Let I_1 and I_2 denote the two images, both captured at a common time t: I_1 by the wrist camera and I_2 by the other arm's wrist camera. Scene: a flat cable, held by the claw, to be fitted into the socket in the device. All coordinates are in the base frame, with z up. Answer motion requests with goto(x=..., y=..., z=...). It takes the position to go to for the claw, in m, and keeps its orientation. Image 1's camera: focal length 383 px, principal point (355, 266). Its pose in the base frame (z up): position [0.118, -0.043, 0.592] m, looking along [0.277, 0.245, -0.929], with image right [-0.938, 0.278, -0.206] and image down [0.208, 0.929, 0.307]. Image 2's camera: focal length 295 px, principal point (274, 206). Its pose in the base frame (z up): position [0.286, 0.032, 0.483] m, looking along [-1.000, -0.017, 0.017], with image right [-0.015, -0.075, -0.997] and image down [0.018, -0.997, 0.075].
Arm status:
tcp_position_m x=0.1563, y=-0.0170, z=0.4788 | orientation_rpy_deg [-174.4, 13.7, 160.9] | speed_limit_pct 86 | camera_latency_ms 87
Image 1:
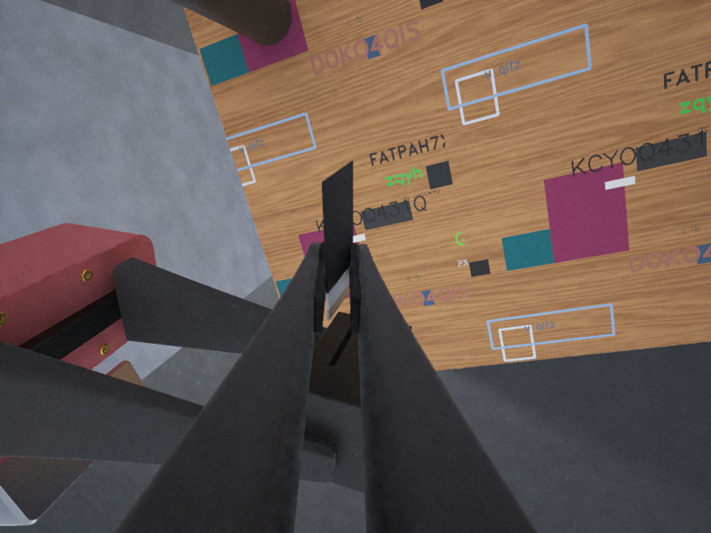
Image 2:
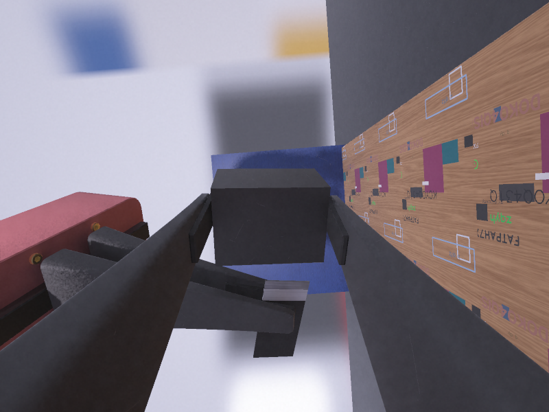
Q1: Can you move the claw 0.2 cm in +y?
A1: goto(x=0.1563, y=-0.0150, z=0.4788)
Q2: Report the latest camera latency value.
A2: 87 ms
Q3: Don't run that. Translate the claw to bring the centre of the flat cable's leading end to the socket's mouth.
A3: goto(x=0.1583, y=-0.0045, z=0.4839)
